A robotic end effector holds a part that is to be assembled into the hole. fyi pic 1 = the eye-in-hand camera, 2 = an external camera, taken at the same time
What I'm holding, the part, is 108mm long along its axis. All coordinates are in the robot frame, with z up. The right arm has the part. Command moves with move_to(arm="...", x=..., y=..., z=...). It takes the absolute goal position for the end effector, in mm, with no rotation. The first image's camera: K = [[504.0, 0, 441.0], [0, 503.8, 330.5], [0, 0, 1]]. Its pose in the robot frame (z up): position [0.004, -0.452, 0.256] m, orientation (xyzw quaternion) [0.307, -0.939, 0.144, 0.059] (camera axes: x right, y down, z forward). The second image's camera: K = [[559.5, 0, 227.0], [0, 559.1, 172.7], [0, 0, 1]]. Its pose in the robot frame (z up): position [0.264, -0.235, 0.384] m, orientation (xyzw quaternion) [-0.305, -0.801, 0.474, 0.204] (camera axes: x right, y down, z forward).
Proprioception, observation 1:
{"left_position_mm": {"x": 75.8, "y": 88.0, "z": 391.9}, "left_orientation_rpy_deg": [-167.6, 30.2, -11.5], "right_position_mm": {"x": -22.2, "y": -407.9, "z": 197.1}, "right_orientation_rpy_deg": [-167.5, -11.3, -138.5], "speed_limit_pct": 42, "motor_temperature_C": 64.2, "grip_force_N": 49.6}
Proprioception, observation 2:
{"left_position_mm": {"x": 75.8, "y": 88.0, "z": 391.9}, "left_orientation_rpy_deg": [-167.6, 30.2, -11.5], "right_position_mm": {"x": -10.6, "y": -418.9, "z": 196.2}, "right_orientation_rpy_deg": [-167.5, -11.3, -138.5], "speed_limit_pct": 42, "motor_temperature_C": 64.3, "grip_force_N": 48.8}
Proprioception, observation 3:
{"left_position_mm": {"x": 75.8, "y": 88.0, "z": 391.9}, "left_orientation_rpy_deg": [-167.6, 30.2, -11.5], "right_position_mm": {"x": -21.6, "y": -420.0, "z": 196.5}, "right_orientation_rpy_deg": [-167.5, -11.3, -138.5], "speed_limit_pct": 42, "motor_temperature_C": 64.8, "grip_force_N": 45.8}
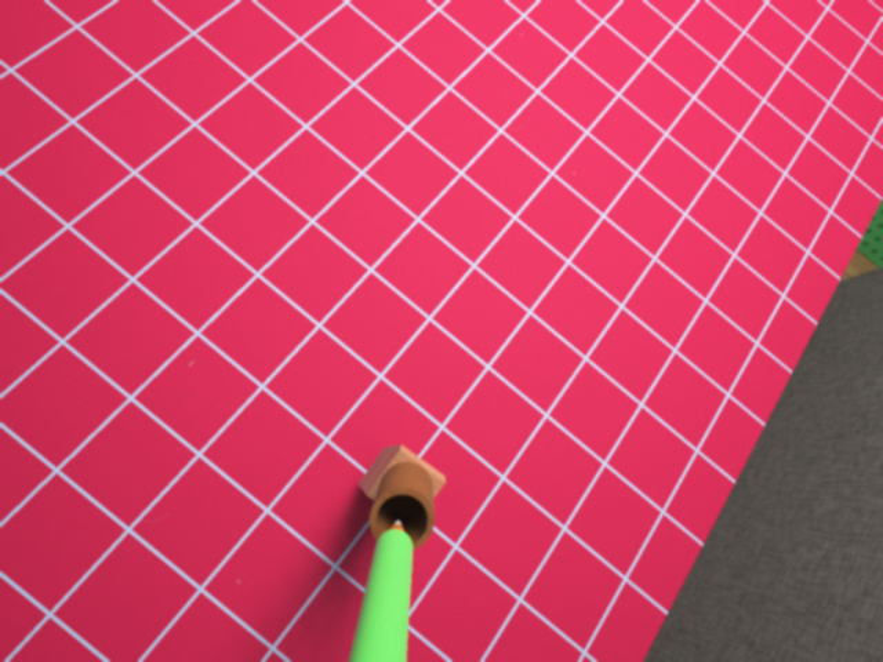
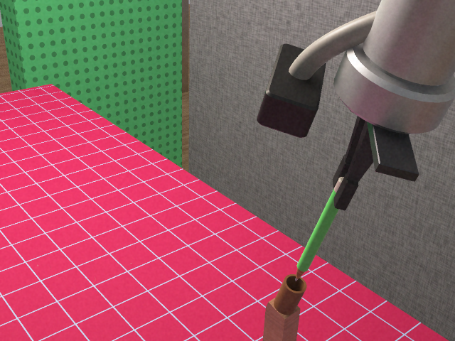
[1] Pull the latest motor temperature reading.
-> 64.8 C
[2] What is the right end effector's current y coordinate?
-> -420.0 mm
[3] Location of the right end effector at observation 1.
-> {"x": -22.2, "y": -407.9, "z": 197.1}
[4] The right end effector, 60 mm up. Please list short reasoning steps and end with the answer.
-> Now at {"x": -21.6, "y": -420.0, "z": 196.5}
Move by {"x": 0.0, "y": 0.0, "z": 60.0}
x: -21.6 + 0.0 = -21.6
y: -420.0 + 0.0 = -420.0
z: 196.5 + 60.0 = 256.5
Answer: move_to(arm="right", x=-21.6, y=-420.0, z=256.5)
